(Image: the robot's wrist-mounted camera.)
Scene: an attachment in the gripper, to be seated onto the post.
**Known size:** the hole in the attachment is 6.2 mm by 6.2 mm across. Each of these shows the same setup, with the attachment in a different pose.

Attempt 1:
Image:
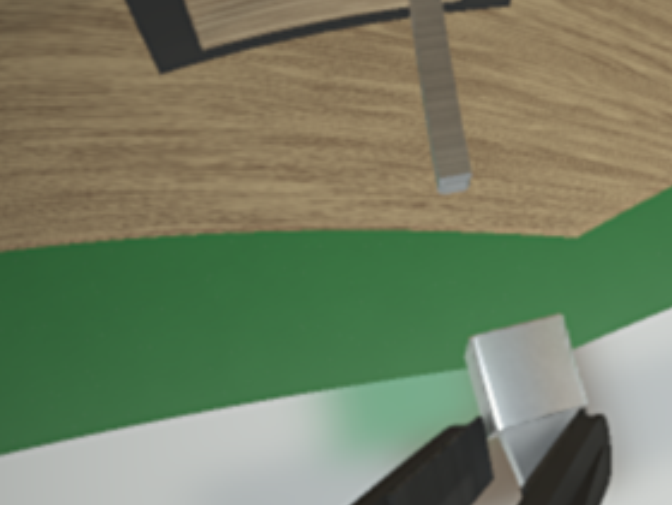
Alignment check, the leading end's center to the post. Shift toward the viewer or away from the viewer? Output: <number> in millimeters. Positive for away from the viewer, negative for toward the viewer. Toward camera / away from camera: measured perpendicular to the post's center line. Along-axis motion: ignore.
-0.7

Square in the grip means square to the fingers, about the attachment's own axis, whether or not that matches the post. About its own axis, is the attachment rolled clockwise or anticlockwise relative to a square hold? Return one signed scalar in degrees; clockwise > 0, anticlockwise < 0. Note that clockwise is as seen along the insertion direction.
26
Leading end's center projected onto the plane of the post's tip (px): [476, 184]

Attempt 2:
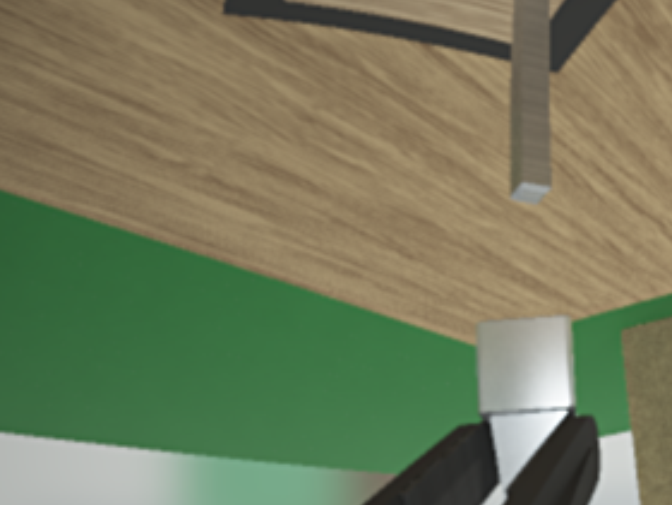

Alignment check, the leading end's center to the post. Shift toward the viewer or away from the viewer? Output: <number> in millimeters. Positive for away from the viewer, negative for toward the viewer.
-5.1

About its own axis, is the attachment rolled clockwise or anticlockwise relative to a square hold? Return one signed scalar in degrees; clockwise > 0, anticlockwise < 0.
13
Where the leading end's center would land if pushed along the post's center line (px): [521, 211]

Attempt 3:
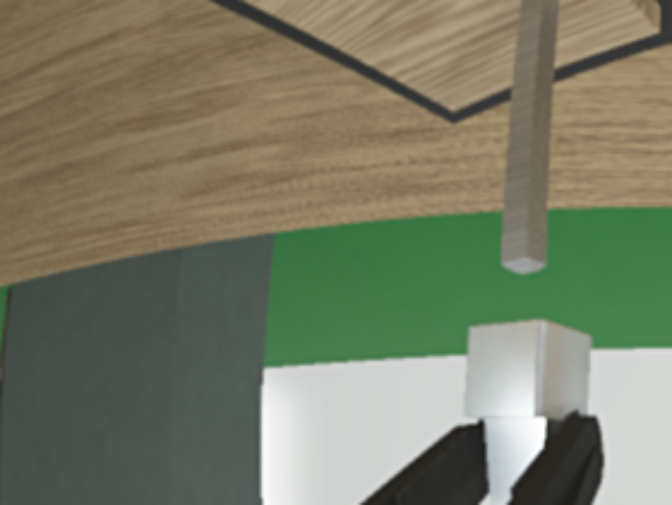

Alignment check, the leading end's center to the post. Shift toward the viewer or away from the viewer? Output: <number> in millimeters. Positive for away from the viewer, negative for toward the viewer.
4.2

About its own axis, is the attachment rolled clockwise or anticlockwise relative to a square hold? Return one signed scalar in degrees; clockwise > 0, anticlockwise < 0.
-17
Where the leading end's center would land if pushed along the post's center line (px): [532, 262]

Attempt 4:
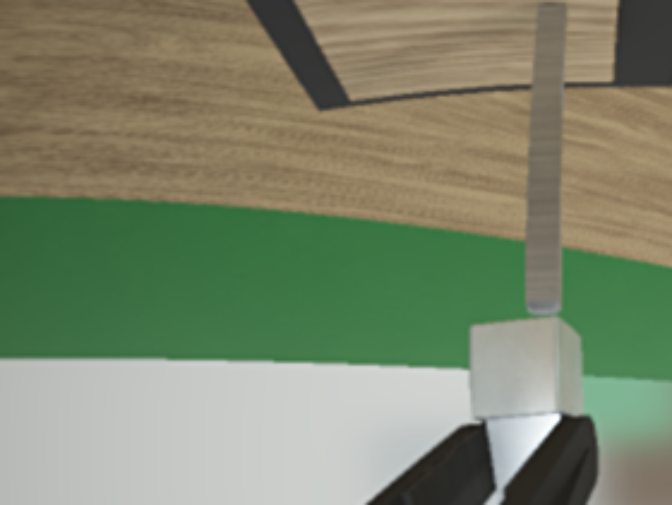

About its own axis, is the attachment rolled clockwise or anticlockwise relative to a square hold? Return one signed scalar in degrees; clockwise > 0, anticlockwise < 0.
0
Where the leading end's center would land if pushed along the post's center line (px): [527, 313]

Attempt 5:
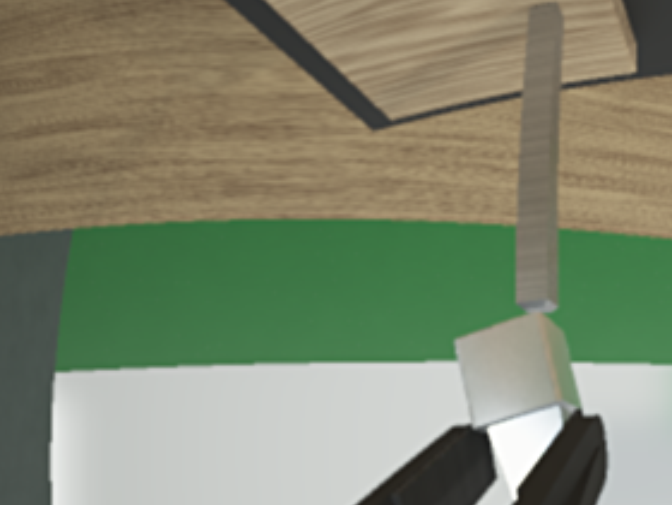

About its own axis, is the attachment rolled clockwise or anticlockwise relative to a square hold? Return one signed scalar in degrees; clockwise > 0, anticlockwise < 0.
0
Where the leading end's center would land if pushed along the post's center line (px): [510, 312]

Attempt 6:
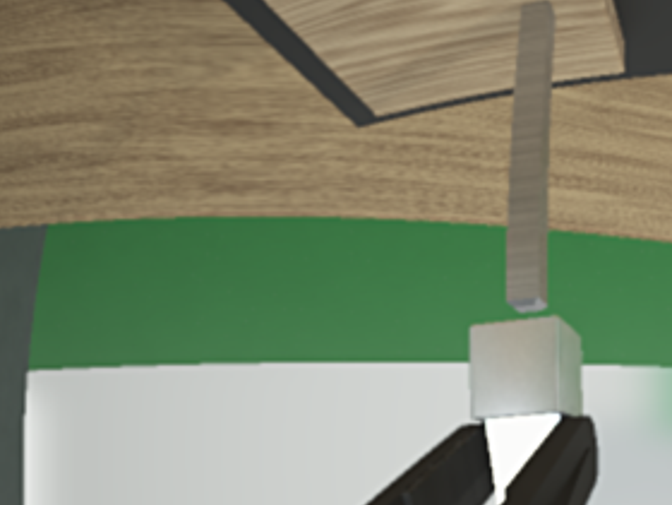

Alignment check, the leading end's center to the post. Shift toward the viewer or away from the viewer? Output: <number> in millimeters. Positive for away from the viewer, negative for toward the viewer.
0.0

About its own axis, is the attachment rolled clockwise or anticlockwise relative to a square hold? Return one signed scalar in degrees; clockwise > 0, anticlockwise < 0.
0
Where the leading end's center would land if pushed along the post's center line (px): [527, 308]

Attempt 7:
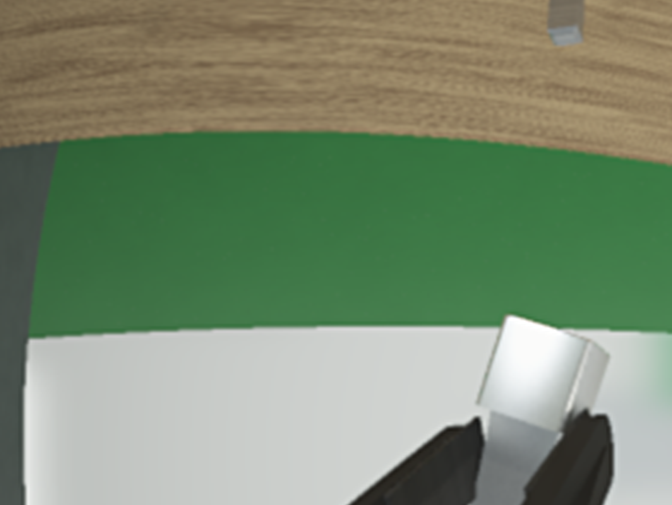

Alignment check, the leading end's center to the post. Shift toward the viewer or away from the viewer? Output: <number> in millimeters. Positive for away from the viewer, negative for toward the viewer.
-0.1

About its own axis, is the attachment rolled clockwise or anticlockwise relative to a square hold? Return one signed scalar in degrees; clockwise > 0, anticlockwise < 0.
0
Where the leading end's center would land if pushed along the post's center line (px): [565, 39]

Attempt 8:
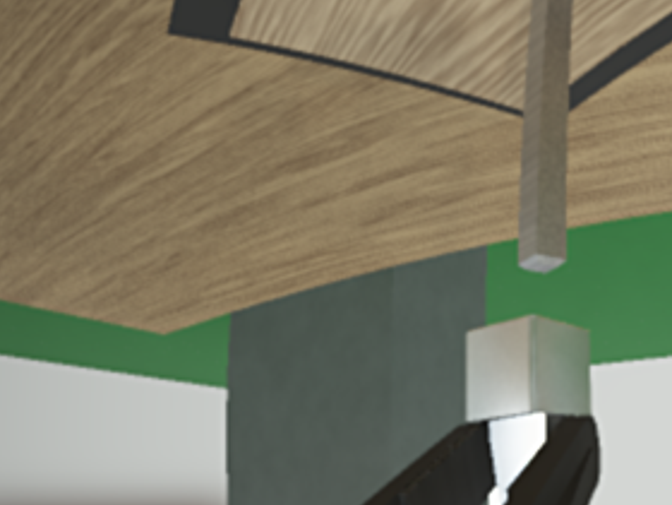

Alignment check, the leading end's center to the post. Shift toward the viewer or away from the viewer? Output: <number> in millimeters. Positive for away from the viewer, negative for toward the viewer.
-7.4

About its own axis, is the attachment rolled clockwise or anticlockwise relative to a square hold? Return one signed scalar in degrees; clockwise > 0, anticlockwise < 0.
-24
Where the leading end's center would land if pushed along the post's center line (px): [528, 281]
